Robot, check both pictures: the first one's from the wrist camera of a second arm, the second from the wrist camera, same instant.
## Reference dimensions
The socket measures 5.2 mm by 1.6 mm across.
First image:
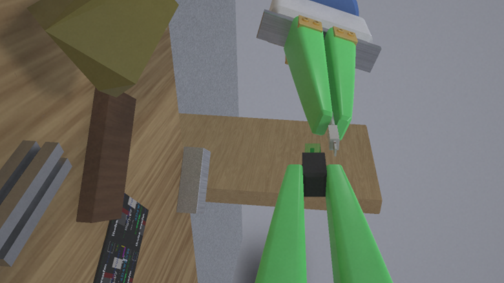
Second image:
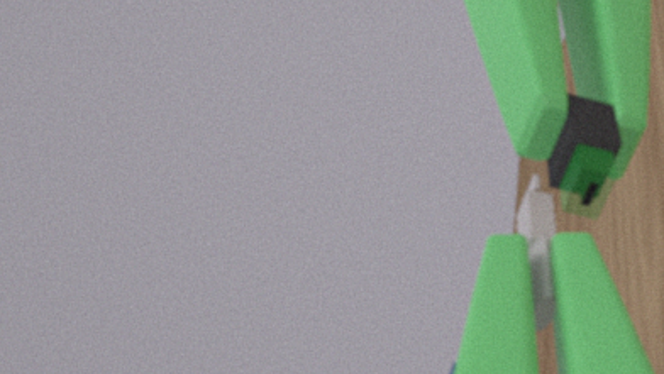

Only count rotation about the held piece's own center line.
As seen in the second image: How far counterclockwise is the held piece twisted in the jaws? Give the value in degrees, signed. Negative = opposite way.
-17
